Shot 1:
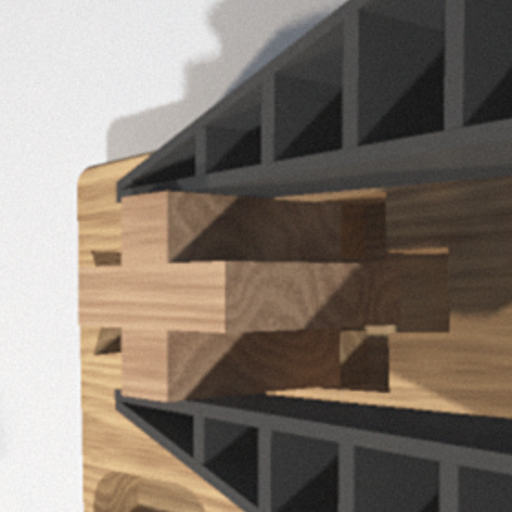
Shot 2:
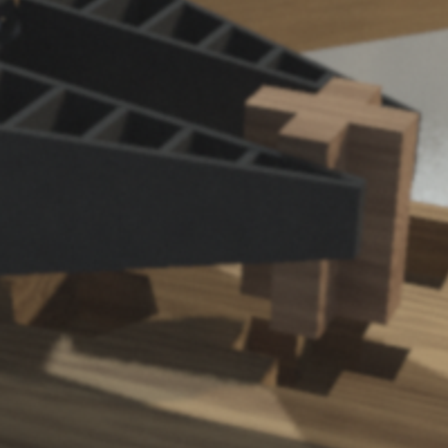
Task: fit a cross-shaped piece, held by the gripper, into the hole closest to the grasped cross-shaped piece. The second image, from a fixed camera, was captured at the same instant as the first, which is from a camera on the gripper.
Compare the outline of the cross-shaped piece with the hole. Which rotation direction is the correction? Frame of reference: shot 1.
Counterclockwise
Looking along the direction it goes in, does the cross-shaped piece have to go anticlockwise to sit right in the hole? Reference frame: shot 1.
Yes
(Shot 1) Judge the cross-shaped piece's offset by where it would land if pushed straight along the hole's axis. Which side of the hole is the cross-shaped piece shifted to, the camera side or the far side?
The camera side, 1 mm.
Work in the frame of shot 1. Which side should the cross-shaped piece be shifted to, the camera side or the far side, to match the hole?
The far side, 1 mm.
